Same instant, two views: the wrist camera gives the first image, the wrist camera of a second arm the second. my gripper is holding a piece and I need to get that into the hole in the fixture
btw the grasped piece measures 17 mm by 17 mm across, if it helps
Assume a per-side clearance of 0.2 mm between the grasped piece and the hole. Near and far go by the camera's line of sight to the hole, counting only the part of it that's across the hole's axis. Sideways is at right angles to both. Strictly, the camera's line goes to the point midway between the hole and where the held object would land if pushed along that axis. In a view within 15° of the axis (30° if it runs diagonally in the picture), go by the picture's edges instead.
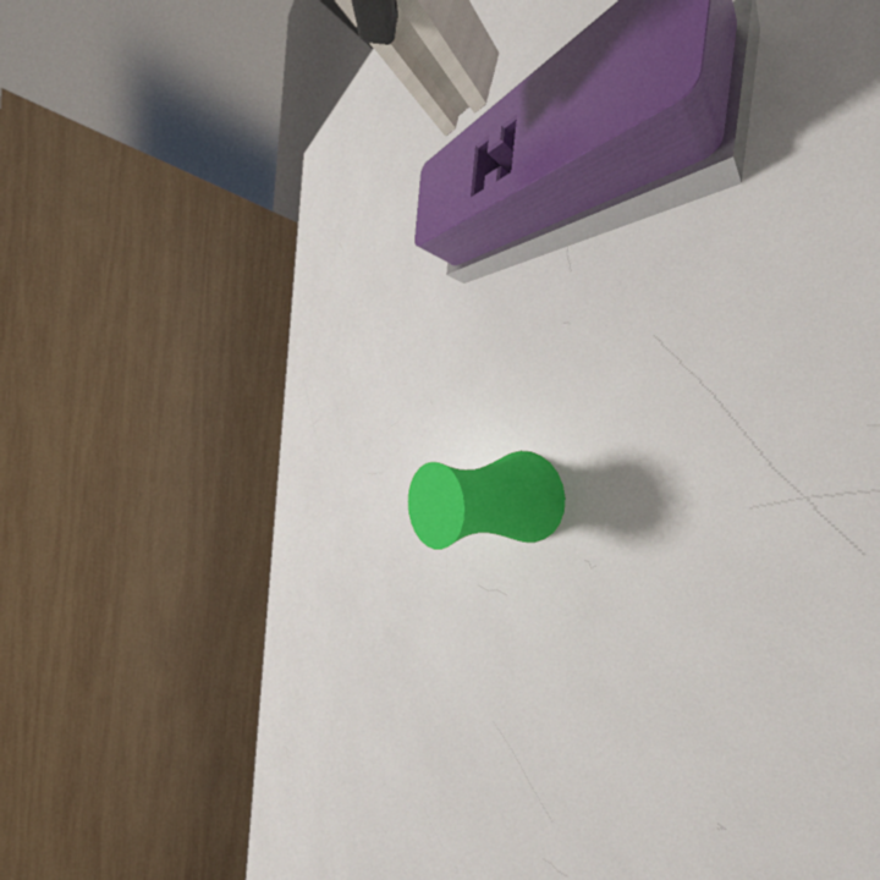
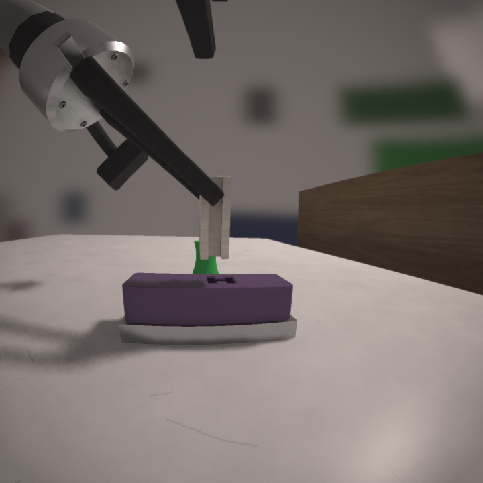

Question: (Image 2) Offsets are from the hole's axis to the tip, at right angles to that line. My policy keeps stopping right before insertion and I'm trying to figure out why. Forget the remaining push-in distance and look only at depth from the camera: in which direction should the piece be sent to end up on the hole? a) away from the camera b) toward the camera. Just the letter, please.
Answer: a
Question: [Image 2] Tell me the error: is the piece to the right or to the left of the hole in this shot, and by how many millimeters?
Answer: To the left, 5.1 millimeters
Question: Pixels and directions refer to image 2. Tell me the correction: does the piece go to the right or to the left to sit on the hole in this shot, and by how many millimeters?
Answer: To the right, 5.1 millimeters
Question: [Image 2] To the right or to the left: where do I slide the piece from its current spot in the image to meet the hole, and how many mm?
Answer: To the right, 5.1 mm
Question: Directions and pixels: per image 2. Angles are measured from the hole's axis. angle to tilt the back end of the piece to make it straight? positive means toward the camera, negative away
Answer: -12°
